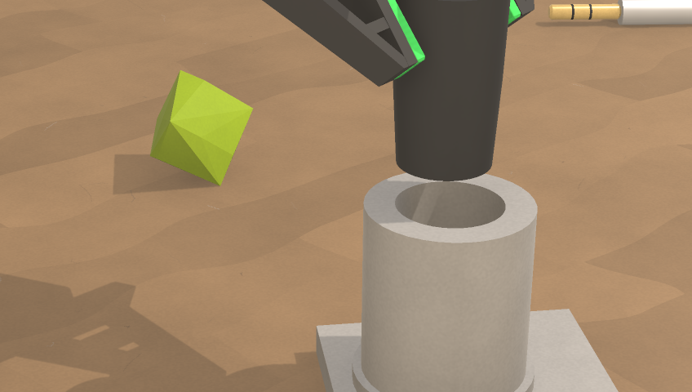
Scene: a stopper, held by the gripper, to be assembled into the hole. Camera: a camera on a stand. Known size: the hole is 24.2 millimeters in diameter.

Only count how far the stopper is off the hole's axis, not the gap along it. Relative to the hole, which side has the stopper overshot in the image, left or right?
Left
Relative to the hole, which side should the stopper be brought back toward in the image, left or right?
Right
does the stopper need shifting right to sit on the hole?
yes
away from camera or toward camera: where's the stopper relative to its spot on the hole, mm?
away from camera, 1.6 mm
